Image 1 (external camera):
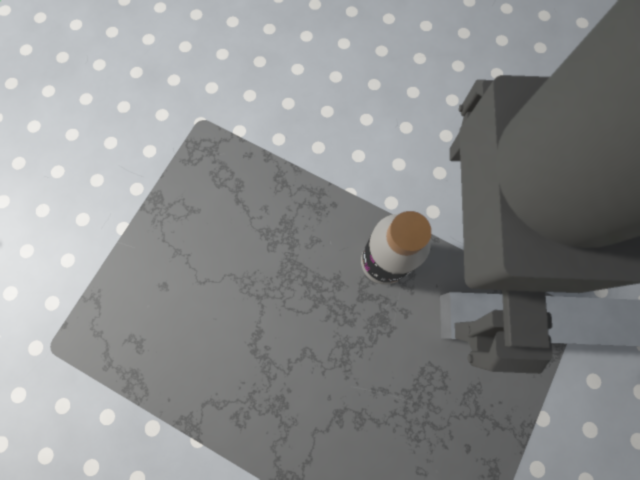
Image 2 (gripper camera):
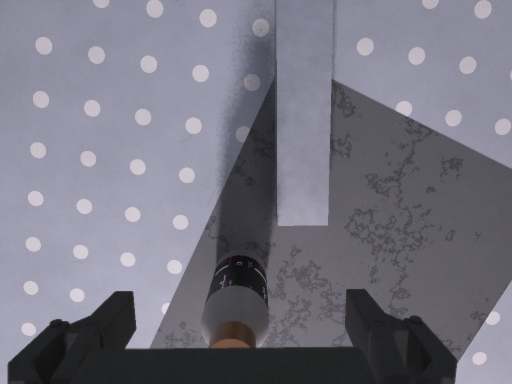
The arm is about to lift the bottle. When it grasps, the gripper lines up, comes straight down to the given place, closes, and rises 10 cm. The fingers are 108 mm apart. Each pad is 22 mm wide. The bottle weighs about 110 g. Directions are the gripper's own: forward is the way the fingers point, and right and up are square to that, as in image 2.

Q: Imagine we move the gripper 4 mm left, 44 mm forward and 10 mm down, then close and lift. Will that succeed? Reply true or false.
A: false

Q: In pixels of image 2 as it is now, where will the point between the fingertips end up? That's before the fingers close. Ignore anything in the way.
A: (238, 289)

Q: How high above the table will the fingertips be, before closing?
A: 82 mm

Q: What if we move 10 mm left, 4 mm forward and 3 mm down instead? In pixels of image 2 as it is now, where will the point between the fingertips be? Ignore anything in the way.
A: (221, 311)

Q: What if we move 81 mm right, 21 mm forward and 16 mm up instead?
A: (384, 262)
